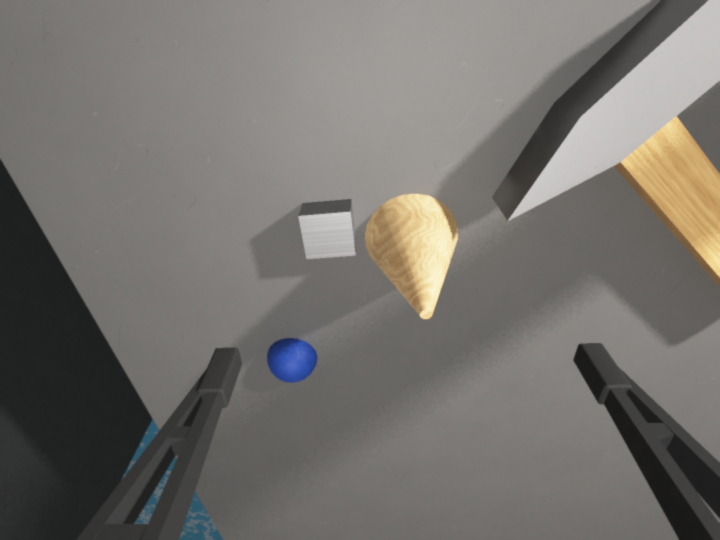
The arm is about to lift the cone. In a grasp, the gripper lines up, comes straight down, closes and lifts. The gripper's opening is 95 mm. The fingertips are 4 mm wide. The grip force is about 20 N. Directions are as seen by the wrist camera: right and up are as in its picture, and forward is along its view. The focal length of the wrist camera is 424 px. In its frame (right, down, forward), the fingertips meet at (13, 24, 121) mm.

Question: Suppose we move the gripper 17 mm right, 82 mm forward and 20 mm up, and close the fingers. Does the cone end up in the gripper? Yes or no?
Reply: No
